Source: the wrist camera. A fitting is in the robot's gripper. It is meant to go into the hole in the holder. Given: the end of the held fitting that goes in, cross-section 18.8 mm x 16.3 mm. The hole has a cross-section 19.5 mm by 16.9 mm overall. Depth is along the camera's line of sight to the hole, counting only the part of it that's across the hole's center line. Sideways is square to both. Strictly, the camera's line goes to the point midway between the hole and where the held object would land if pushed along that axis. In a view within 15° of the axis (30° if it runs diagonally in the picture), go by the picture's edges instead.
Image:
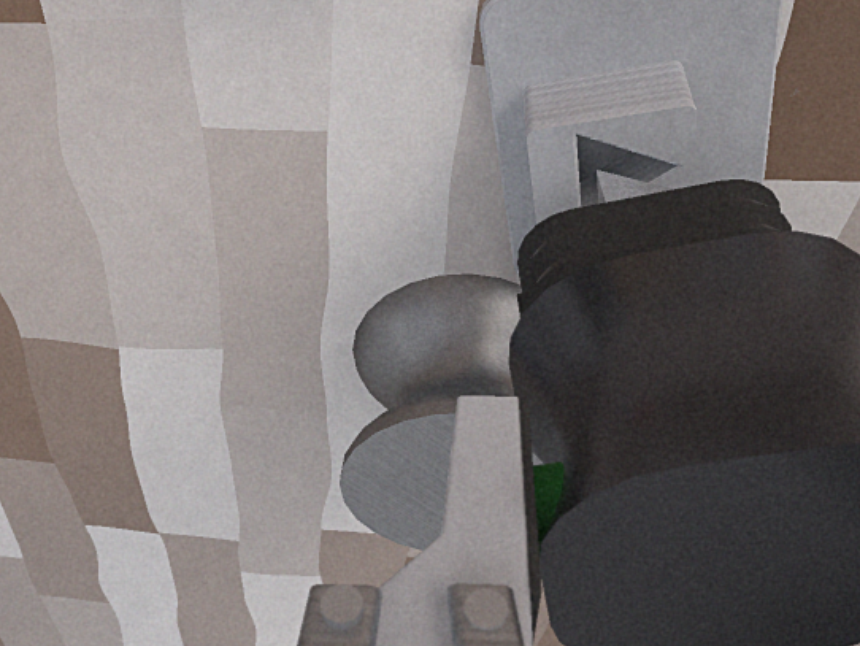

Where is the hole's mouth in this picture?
(612, 177)
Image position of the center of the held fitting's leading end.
(631, 206)
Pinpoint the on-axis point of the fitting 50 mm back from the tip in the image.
(704, 435)
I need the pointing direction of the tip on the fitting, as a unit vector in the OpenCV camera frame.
[0.01, -0.74, 0.67]
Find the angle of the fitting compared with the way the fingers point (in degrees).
4 degrees
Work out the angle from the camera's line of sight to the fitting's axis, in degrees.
40 degrees
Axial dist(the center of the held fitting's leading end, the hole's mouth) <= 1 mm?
no
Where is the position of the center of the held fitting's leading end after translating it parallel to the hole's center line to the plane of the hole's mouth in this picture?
(624, 173)
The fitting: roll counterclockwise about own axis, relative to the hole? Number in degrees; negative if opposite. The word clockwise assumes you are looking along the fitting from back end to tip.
1
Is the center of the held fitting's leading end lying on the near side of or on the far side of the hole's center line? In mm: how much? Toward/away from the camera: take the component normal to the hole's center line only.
0 mm
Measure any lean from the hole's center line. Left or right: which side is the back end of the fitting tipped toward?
Right
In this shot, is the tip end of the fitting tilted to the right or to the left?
It's tilted to the left.
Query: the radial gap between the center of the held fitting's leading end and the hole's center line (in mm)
2 mm
